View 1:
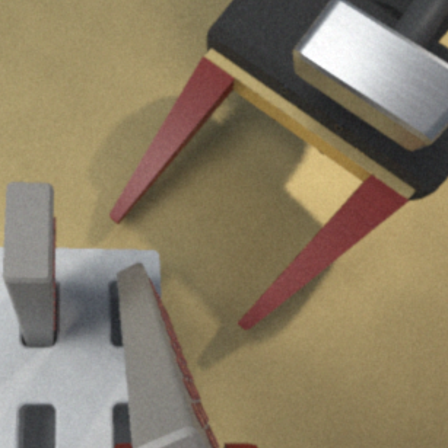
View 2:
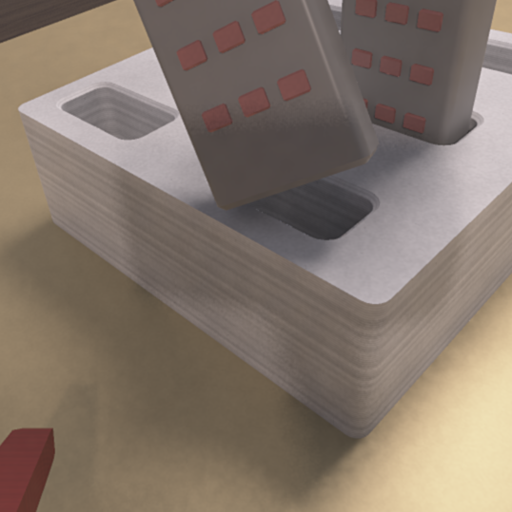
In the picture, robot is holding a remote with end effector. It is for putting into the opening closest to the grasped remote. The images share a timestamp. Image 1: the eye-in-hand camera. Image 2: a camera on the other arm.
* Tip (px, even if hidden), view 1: (141, 293)
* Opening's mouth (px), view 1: (127, 312)
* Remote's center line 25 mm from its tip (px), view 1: (146, 310)
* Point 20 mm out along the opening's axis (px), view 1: (134, 302)
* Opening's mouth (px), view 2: (288, 188)
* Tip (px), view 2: (298, 181)
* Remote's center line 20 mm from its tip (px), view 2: (260, 82)
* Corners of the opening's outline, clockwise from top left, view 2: (203, 177), (254, 146), (381, 199), (329, 241)
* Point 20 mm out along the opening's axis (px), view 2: (288, 102)
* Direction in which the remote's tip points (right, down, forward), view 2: [0.38, 0.91, 0.15]
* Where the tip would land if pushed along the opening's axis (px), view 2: (298, 215)
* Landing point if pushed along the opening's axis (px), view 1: (139, 298)
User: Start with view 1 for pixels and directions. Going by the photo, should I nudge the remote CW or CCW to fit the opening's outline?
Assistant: Nudge it 28° CW.
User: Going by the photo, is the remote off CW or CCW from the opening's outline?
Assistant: It's off 28° CCW.
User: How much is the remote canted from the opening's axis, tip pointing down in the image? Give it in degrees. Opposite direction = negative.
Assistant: -33
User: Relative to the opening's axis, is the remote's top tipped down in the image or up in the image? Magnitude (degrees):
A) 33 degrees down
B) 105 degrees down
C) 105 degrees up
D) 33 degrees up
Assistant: A
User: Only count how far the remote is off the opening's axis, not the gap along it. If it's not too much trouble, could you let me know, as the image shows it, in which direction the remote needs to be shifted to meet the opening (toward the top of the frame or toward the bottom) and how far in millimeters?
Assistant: Toward the bottom of the frame, 8 mm
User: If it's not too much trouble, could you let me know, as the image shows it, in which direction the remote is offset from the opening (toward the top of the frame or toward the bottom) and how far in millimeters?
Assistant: Toward the top of the frame, 8 mm
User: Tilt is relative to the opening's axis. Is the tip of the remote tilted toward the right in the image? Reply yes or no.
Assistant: yes
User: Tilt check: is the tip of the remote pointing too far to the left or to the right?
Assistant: right
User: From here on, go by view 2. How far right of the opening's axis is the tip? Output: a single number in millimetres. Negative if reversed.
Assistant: 2
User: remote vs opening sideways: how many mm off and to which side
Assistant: 2 mm, right
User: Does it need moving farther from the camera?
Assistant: Yes.
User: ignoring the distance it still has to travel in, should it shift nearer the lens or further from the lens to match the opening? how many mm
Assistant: further from the lens, 10 mm
